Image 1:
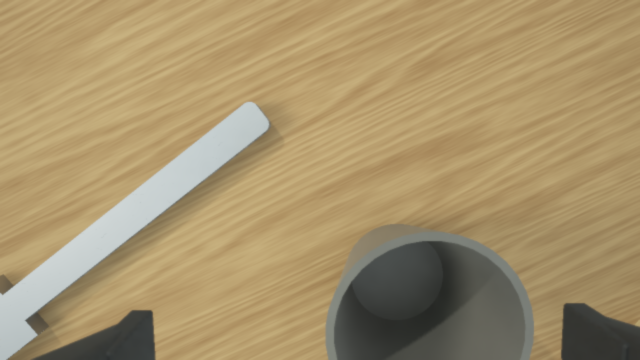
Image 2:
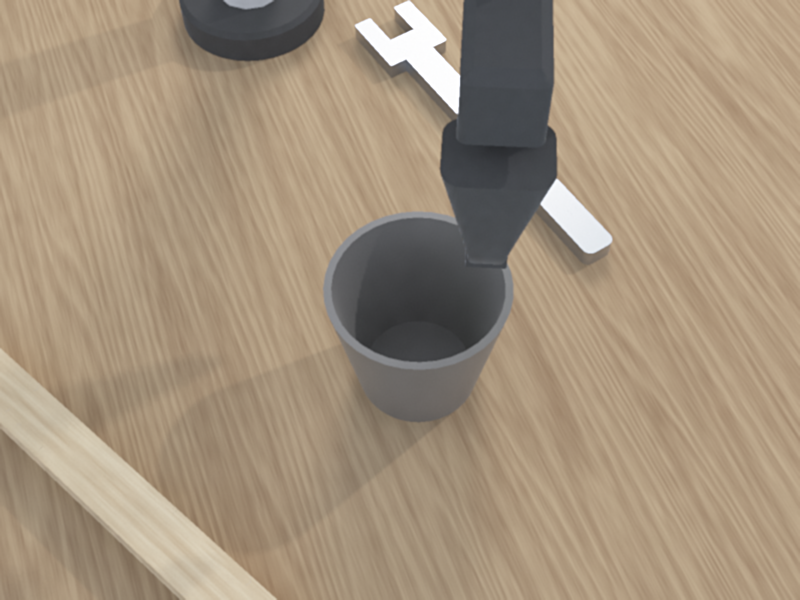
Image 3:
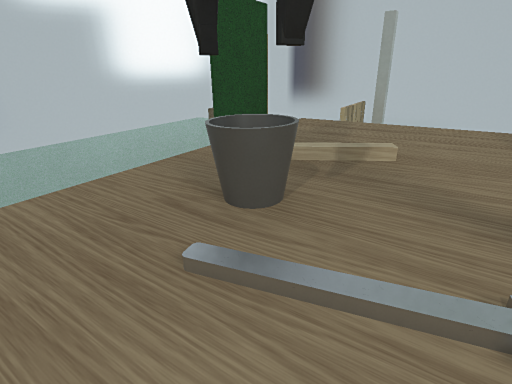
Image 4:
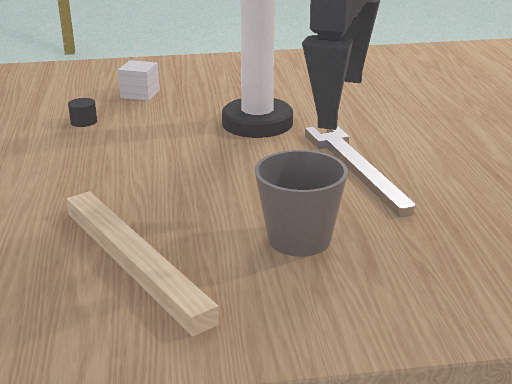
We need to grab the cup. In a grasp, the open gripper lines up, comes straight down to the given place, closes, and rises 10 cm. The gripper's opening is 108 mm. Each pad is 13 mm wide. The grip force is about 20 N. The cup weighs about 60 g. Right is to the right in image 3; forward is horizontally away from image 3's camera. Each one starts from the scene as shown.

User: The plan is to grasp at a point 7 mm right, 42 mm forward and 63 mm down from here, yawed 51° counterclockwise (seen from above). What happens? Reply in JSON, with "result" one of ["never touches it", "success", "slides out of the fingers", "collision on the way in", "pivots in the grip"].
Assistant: {"result": "success"}

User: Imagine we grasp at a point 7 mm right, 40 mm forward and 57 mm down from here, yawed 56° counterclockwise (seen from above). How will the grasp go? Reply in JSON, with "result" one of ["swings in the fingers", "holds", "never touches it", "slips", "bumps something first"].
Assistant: {"result": "holds"}

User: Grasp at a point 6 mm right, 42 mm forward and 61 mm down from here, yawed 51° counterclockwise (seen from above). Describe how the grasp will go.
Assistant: It's held firmly, and lifts cleanly.

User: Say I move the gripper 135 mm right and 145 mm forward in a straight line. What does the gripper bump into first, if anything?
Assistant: Nothing

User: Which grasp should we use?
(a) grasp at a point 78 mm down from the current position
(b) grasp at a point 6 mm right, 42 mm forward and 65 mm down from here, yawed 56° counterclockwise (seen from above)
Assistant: (b)

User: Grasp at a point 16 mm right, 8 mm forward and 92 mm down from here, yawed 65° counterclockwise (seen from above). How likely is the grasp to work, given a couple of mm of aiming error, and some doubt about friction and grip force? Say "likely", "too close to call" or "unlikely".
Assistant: unlikely

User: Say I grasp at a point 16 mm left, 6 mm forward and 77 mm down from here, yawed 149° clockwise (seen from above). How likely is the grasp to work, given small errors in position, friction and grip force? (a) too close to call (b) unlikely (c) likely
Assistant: b

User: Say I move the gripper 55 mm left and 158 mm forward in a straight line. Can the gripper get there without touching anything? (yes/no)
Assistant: yes

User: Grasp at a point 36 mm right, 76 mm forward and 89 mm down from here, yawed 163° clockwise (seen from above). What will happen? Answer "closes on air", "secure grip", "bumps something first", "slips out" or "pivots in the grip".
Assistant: slips out

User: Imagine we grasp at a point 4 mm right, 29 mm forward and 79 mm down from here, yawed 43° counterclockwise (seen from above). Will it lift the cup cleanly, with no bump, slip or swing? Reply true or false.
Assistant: true
